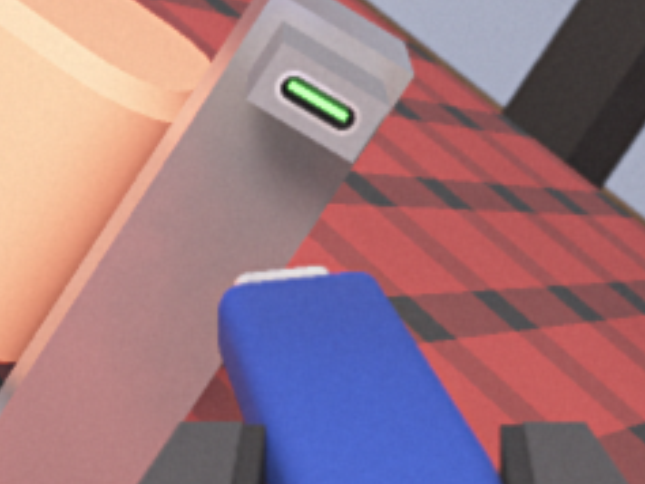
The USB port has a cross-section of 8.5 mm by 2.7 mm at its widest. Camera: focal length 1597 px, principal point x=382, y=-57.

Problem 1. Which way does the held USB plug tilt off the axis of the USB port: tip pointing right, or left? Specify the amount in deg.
11° left
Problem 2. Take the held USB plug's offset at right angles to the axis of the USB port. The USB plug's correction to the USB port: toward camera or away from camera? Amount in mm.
Toward camera, 6.7 mm.
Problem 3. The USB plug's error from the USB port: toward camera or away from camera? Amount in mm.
Away from camera, 6.7 mm.
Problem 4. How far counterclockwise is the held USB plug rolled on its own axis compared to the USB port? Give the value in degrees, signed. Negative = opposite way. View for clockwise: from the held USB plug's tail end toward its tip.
33
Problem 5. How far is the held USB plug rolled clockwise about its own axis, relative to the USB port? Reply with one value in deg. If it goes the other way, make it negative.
-33
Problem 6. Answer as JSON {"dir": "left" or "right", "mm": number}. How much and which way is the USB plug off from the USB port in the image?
{"dir": "left", "mm": 4.1}
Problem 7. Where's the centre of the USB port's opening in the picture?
x=318, y=103
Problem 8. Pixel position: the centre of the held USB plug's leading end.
x=281, y=282
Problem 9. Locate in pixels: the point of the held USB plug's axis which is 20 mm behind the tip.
x=335, y=390
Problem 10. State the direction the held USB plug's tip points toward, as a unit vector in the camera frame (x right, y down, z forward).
[-0.25, -0.19, 0.95]
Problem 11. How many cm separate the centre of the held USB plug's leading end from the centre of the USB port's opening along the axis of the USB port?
2.89 cm
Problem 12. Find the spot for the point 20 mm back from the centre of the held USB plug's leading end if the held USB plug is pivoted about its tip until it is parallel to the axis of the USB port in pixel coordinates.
x=283, y=394
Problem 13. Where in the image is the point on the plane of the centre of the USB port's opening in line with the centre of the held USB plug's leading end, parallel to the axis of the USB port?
x=280, y=168
